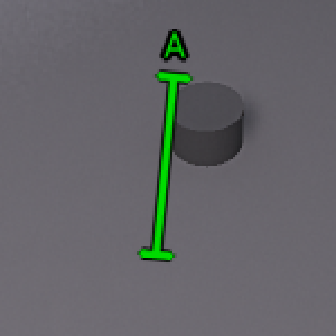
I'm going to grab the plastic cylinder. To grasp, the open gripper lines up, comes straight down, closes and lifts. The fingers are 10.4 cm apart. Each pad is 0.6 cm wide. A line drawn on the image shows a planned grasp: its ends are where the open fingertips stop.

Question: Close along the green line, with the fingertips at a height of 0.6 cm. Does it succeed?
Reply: No
